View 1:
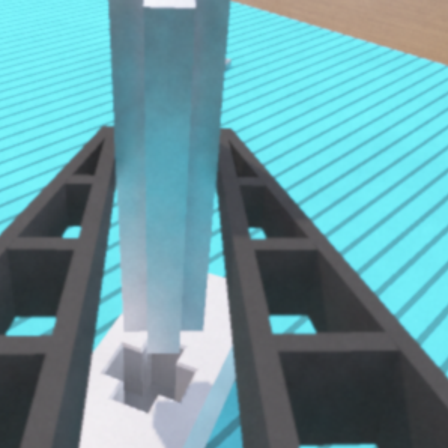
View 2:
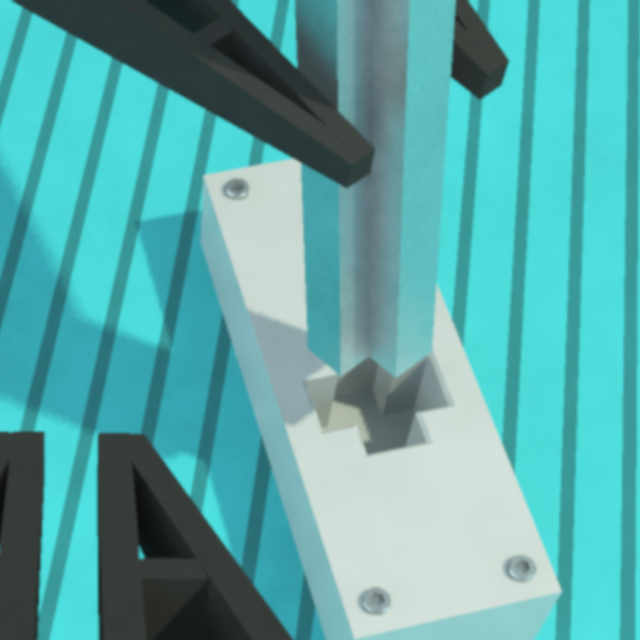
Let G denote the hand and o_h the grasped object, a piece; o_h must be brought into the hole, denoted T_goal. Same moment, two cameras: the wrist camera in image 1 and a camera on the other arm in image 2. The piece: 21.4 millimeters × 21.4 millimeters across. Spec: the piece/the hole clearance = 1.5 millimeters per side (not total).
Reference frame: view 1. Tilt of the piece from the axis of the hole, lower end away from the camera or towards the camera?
Away
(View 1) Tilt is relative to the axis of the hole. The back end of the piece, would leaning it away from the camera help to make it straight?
Yes
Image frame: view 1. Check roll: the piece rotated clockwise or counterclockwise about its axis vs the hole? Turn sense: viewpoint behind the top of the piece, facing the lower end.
Counterclockwise
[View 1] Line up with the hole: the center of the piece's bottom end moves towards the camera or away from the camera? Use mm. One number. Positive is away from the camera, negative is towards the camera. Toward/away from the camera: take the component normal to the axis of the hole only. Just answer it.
1.6
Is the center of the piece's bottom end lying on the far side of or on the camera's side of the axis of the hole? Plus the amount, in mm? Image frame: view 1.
Camera's side, 1.6 mm
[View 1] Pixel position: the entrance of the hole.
[149, 371]
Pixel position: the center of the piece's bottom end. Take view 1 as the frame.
[164, 318]
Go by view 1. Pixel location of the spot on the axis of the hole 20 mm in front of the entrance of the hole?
[149, 321]
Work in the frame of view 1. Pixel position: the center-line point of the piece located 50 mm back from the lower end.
[166, 181]
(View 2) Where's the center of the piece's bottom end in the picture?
[370, 329]
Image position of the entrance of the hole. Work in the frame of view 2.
[377, 390]
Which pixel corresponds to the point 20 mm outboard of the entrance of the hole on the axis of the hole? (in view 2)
[392, 330]
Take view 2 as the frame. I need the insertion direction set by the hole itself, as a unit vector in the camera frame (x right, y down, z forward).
[-0.02, 0.50, 0.86]
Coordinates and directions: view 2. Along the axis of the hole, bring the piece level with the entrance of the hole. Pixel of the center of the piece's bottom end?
[355, 397]
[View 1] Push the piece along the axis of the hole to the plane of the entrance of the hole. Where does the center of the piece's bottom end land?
[164, 375]
